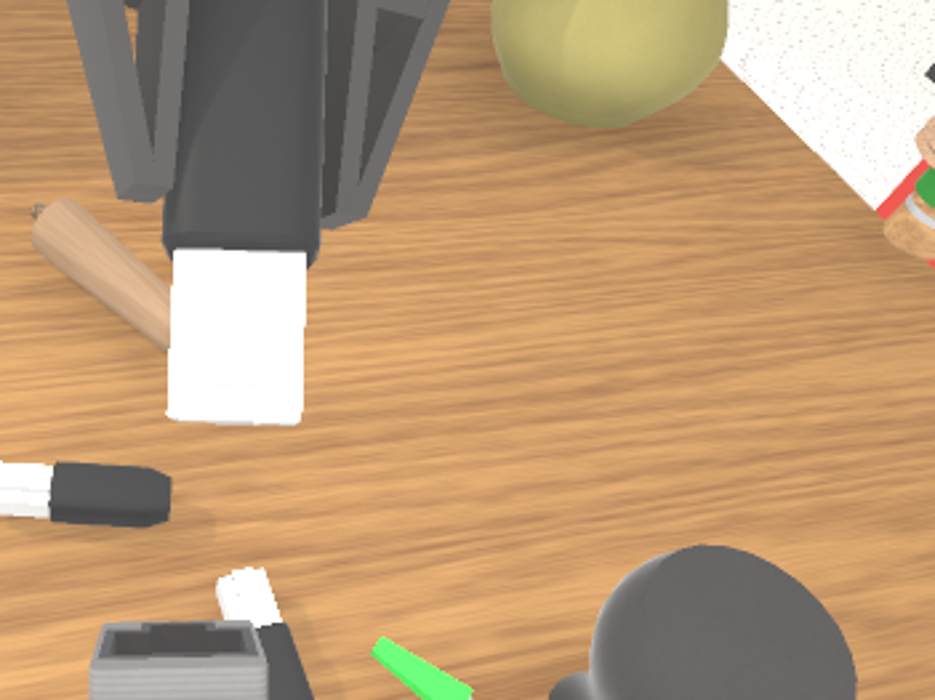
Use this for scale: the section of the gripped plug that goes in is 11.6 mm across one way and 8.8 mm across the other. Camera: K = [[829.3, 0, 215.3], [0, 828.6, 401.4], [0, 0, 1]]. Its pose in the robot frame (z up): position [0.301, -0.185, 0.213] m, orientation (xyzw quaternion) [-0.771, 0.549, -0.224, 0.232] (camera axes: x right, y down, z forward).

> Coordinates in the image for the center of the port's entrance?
(178, 642)

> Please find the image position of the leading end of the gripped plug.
(234, 422)

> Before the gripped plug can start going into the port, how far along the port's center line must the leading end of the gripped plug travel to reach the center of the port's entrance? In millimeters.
20.0 mm

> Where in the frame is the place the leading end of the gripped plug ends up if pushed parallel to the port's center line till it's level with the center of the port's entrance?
(236, 642)

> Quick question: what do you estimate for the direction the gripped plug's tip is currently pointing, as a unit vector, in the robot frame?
[-0.79, -0.26, -0.55]

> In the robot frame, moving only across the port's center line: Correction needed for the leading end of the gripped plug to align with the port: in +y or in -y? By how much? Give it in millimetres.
+y, 5.0 mm

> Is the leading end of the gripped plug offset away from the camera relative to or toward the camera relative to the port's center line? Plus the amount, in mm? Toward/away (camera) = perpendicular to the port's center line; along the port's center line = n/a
toward, 0.3 mm

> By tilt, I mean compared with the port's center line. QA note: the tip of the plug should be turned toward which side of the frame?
Right

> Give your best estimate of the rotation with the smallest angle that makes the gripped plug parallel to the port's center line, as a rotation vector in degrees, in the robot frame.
[0, -4, 2]

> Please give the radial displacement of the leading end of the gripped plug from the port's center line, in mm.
5.2 mm
